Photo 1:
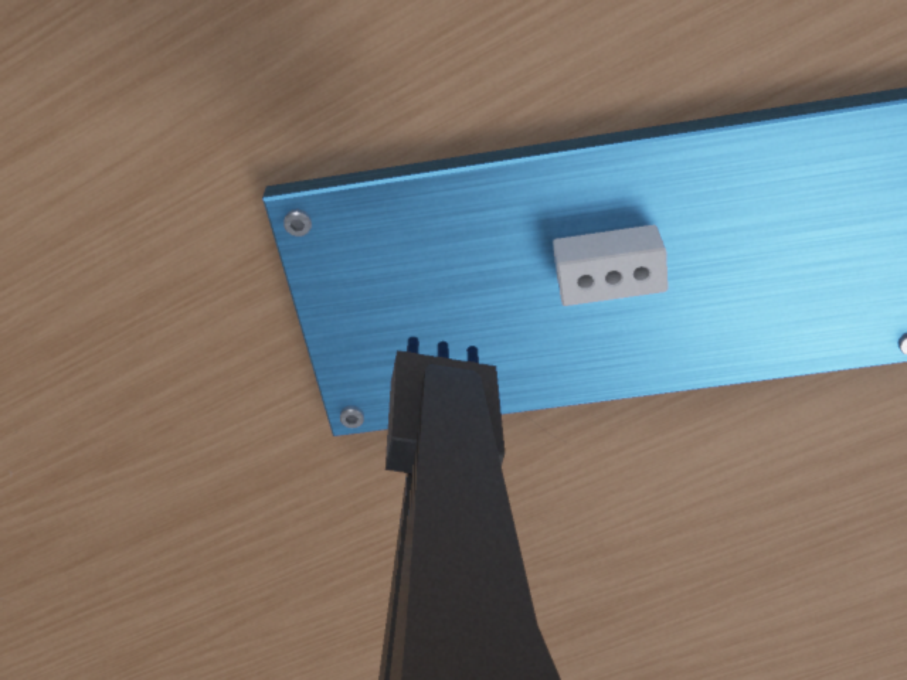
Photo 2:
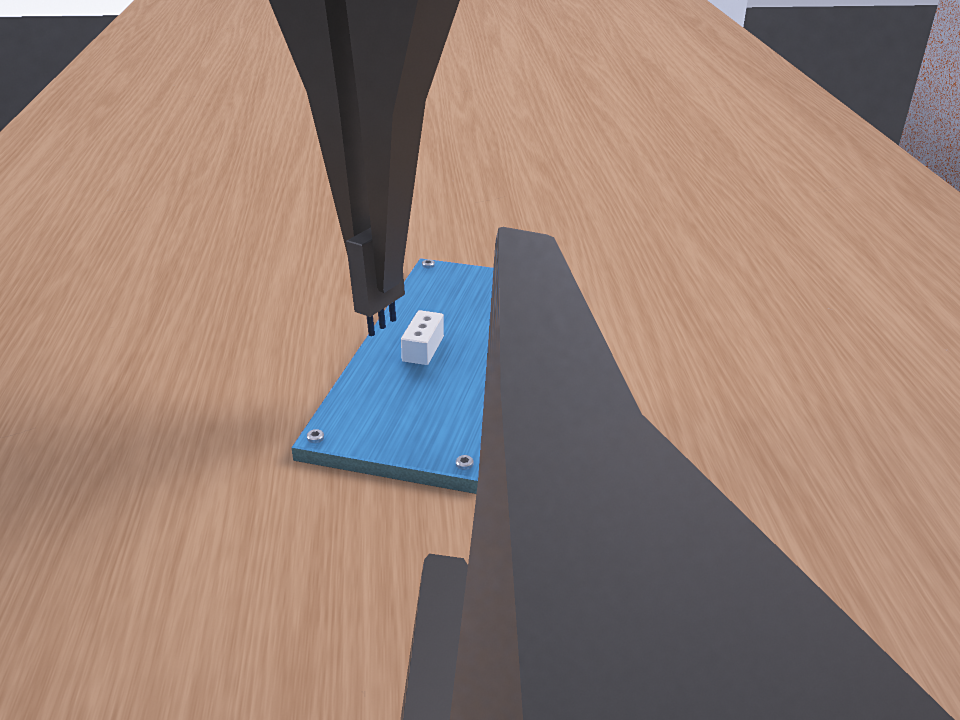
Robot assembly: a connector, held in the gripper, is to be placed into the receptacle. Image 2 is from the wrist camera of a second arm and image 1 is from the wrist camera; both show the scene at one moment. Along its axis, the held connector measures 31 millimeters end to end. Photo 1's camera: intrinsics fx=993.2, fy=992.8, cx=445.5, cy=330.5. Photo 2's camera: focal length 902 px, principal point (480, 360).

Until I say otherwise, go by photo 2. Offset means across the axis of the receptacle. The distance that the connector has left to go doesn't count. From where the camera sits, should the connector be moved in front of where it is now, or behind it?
behind
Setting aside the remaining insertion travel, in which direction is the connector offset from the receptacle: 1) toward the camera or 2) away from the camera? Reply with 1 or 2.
1
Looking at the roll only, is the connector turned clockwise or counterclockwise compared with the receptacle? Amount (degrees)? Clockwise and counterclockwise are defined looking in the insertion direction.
clockwise, 20 degrees
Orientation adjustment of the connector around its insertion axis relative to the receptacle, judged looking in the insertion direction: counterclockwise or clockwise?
counterclockwise
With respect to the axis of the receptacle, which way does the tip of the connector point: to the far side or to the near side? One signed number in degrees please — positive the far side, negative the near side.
-2
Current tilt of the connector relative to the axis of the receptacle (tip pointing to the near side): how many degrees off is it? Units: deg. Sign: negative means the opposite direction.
+2
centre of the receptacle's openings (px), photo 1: (613, 278)
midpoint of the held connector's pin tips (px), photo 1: (442, 345)
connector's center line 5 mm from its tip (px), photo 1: (443, 362)
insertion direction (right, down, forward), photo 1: [0.00, -0.56, 0.83]
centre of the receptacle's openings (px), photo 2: (422, 325)
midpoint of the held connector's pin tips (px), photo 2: (382, 327)
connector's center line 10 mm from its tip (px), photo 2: (379, 298)
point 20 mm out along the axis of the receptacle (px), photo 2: (420, 273)
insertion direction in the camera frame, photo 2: [-0.01, 0.83, 0.56]
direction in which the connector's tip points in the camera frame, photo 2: [0.03, 0.84, 0.53]
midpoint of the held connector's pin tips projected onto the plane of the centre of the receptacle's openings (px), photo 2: (385, 374)
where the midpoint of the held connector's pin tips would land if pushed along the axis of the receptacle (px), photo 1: (442, 291)
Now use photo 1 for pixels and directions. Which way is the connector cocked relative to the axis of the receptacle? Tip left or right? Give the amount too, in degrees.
left, 1 degree
